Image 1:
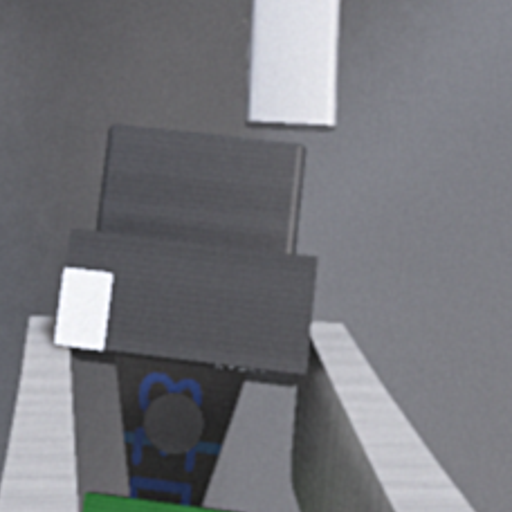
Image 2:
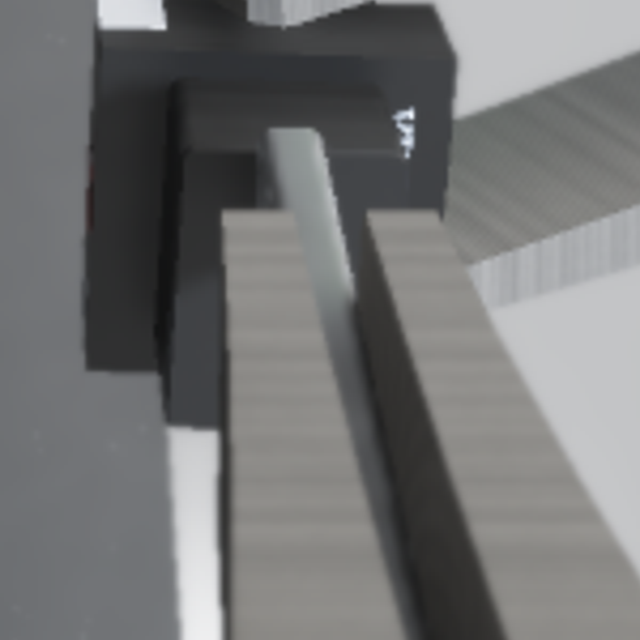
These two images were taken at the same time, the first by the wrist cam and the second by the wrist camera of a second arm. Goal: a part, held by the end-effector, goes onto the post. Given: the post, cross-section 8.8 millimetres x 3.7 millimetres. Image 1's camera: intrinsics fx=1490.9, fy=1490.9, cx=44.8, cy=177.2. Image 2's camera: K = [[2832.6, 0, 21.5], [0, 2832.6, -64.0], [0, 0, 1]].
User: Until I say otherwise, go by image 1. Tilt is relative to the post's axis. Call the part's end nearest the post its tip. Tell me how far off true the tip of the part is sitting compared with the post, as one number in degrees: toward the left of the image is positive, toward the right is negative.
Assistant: -3.7°
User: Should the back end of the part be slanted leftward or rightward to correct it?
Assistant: It should be slanted rightward.
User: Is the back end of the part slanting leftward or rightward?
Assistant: It slants leftward.
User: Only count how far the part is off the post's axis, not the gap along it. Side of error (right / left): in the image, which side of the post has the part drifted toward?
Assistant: Left
